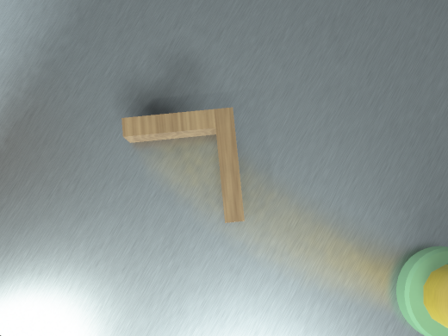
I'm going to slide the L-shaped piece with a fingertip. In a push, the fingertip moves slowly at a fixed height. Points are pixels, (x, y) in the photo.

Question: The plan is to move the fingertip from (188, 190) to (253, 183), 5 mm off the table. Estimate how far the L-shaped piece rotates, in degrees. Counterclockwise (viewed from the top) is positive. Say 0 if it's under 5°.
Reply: 37

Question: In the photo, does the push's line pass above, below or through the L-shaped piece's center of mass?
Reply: Below it

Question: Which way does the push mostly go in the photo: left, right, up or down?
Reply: right
